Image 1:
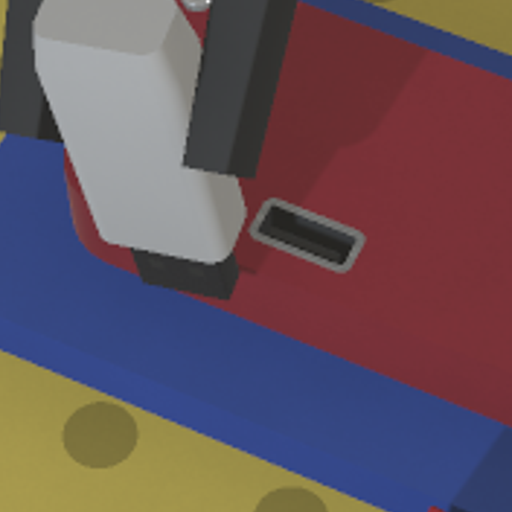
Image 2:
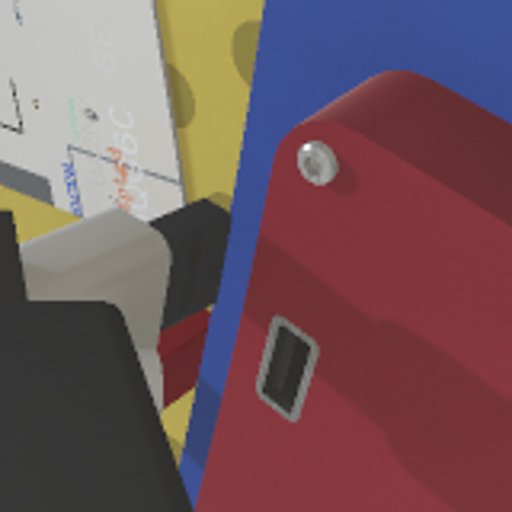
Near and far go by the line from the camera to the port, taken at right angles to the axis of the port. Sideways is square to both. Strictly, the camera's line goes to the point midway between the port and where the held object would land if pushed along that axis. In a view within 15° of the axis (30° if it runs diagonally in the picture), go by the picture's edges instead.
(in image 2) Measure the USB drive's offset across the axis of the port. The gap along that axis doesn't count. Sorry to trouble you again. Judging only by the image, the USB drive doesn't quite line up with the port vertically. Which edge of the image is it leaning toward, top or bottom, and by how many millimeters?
Top, 16.0 mm
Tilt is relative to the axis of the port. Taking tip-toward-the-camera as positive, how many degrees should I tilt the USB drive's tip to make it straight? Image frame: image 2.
7 degrees
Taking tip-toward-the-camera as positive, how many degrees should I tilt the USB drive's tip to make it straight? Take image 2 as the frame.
7 degrees
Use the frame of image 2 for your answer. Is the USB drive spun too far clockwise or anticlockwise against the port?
anticlockwise
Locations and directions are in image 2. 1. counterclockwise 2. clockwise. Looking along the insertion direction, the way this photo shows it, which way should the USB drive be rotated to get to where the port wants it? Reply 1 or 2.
2
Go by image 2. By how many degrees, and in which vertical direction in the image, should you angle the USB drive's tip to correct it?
5° up
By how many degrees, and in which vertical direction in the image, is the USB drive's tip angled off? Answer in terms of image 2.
5° down
